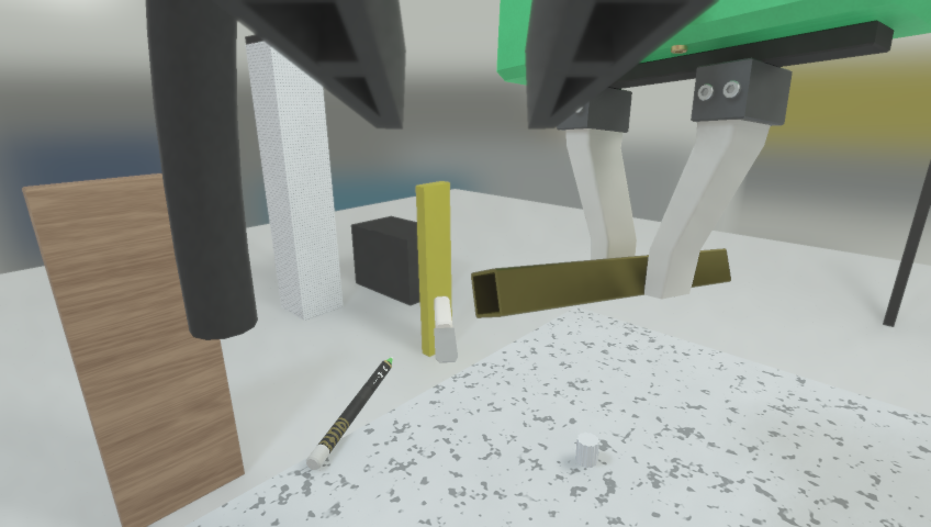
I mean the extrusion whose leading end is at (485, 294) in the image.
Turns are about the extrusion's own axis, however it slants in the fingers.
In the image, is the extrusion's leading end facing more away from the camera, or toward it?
Toward

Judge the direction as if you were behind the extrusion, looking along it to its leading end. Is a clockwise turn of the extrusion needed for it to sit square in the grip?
No
